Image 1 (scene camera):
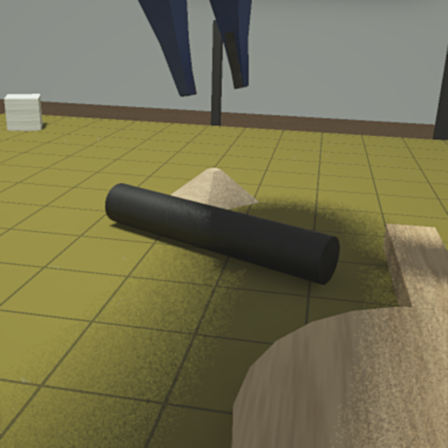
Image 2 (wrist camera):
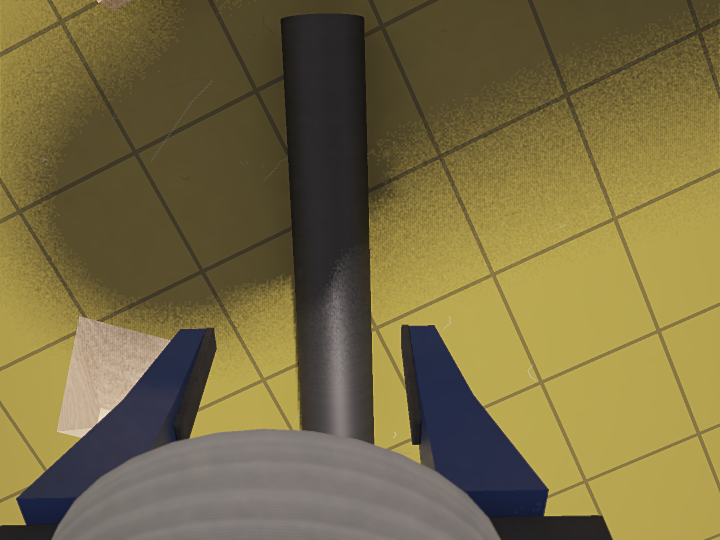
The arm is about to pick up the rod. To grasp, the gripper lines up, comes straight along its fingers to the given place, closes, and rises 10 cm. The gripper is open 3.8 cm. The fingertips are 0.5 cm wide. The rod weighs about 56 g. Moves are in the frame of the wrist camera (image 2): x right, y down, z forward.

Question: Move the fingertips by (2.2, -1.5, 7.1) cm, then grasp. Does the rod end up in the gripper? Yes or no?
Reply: No

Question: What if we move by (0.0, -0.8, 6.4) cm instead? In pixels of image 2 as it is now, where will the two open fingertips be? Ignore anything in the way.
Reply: (262, 290) and (387, 288)
